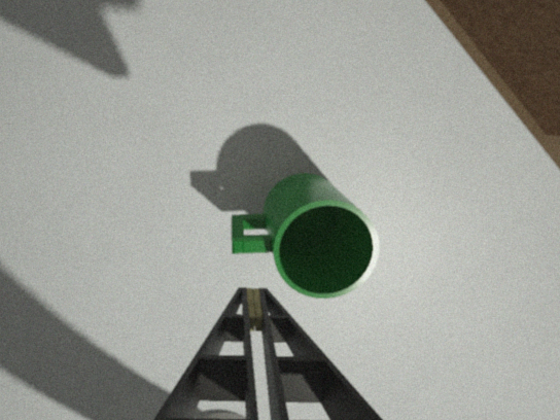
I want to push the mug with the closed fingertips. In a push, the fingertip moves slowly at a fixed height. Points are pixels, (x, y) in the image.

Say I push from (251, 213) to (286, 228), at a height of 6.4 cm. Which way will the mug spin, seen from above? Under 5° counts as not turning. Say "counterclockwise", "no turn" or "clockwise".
no turn
